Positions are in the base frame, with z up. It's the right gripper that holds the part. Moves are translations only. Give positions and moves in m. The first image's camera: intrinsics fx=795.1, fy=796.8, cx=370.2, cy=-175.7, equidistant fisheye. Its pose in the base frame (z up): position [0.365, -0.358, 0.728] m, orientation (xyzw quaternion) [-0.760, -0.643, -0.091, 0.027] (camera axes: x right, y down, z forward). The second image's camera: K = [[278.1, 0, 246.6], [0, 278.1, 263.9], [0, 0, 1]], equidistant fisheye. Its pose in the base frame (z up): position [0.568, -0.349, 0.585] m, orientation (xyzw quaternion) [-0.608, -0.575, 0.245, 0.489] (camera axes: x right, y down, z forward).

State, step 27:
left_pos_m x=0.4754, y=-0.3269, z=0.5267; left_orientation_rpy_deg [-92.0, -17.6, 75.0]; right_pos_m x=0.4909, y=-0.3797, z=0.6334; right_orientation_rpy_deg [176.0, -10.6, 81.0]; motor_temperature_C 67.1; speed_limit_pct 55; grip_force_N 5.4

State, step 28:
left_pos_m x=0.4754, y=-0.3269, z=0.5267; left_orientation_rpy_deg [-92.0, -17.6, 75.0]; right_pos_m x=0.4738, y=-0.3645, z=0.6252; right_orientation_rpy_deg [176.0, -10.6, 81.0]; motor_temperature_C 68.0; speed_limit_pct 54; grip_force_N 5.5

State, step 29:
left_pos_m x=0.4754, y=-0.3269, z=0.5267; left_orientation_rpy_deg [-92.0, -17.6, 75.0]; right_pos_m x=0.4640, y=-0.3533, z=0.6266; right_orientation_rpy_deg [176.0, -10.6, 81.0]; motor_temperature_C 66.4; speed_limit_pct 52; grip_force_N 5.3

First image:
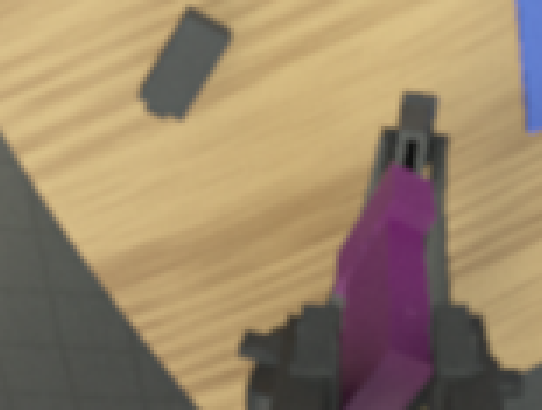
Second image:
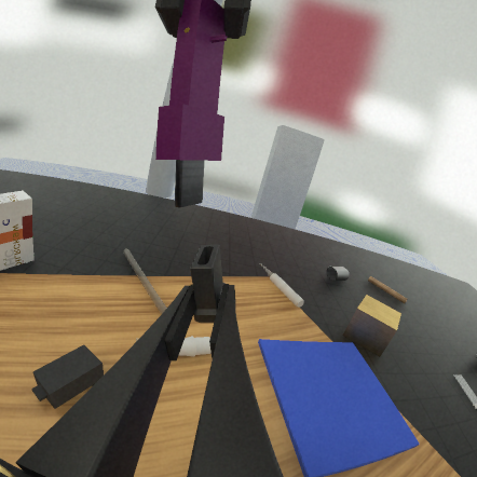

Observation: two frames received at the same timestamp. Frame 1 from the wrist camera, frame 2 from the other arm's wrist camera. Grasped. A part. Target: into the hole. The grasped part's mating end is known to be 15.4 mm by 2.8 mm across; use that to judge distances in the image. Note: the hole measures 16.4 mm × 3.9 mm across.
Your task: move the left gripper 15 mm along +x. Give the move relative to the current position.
x=0.0150, y=0.0000, z=0.0000

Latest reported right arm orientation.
[176.0, -10.6, 81.0]

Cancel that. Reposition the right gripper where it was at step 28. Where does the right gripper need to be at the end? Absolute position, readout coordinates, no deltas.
x=0.4738, y=-0.3645, z=0.6252
